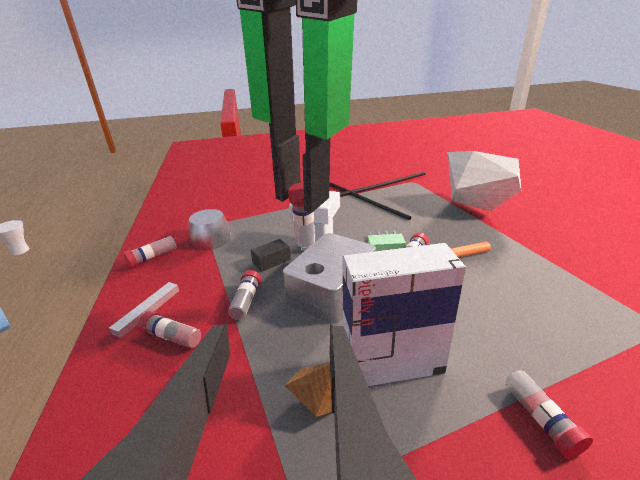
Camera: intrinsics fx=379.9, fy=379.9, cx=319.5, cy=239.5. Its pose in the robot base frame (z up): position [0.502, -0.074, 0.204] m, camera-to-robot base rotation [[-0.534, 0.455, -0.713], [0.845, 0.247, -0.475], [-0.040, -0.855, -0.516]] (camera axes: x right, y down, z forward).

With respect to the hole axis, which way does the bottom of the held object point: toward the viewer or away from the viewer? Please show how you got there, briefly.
If it were straight, the held object would be seen about 59° from end-on
It's seen about 45° from end-on
Its top leans 59 - 45 = 14° toward the viewer, so its bottom points away from the viewer
So: away

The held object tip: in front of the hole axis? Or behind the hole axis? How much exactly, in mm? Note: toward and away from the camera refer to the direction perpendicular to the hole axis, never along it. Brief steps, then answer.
Bottom at (305, 241), hole at (314, 268)
Gap along the axis ≈ 28.7 mm
Pushed straight in, it lands at (307, 274)
Its miss has a component of 5.5 px toward the viewer
Scale that way ≈ 0.78 px/mm
Offset = 5.5 / 0.78 = 7.1 mm
So: in front, 7.1 mm

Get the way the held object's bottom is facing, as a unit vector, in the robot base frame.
[-0.19, -0.13, -0.97]

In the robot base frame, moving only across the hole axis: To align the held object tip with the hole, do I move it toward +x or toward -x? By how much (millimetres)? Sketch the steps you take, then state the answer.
Move to the right ≈ 5.3 mm, along [-0.58, 0.81, 0.00]
Move away from the viewer ≈ 7.0 mm, along [-0.81, -0.58, 0.00]
x: 5.3 × -0.58 + 7.0 × -0.81 = -8.7 mm
So: -x, 8.7 mm

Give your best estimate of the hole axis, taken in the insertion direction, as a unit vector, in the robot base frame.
[0.00, 0.00, -1.00]
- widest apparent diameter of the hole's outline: 20 px
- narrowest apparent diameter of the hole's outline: 11 px
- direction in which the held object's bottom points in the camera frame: [0.03, 0.71, 0.70]
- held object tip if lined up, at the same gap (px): (312, 236)
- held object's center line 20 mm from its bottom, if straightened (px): (303, 216)
